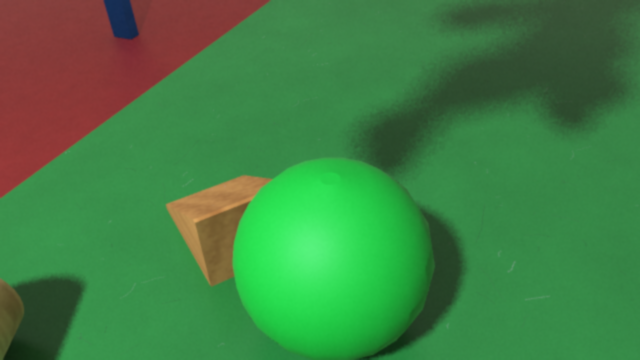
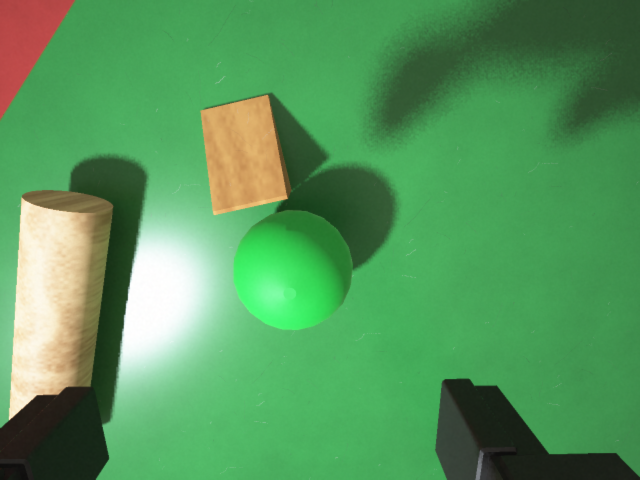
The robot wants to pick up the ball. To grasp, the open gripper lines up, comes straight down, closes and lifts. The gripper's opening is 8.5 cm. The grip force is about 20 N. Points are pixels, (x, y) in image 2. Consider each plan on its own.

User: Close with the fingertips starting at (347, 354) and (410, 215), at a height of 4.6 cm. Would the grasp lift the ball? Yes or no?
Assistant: No

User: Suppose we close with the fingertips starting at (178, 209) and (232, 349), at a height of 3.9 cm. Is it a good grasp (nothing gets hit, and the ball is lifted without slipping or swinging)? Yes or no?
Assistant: No
